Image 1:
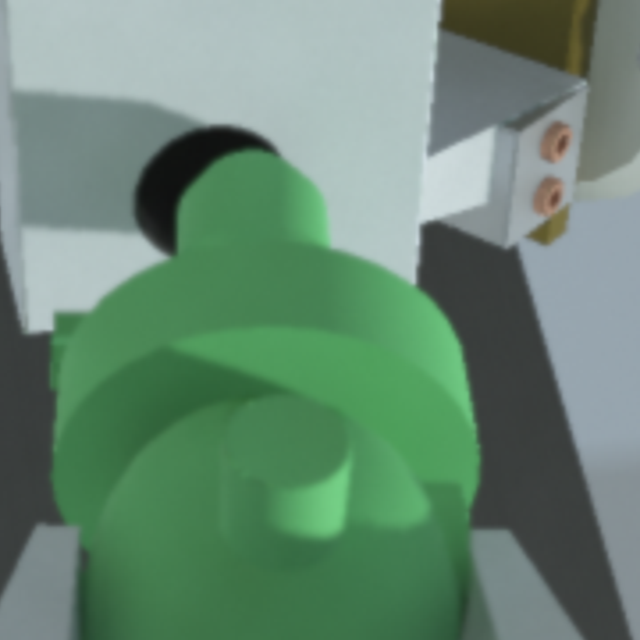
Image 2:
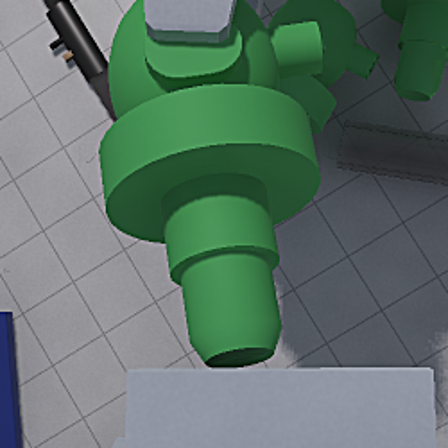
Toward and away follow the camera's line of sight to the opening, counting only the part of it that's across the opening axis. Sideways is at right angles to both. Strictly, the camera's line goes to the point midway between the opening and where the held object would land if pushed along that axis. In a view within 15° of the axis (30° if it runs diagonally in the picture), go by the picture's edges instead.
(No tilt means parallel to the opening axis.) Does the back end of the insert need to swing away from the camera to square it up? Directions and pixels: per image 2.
No
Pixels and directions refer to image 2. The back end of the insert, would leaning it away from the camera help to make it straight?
No
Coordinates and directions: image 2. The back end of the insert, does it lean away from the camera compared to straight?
Yes
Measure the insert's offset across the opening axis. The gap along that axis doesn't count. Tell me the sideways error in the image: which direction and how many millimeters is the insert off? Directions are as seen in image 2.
Right, 1 mm
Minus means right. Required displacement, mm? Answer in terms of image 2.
1 mm
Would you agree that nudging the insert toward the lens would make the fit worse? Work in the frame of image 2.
Yes
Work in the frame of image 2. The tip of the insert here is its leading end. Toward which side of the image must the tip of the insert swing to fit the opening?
Left
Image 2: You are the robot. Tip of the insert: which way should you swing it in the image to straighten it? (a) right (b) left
b
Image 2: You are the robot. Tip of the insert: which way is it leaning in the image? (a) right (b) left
a
